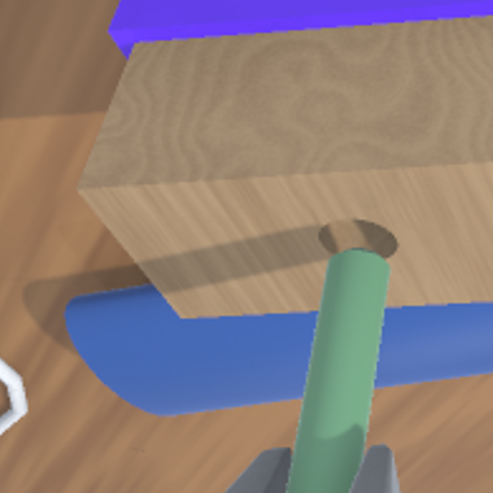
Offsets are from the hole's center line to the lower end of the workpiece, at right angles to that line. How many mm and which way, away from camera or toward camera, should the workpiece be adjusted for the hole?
2.1 mm away from the camera.
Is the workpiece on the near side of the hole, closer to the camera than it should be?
Yes
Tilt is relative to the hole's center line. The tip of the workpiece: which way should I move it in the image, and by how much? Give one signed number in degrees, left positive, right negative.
-3°
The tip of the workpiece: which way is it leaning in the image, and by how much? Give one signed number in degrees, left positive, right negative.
3°
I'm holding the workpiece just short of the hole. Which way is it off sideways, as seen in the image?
Right.
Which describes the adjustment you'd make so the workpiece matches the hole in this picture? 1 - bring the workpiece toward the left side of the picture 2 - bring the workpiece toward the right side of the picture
1
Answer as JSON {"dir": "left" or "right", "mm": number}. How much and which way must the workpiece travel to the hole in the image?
{"dir": "left", "mm": 0.7}
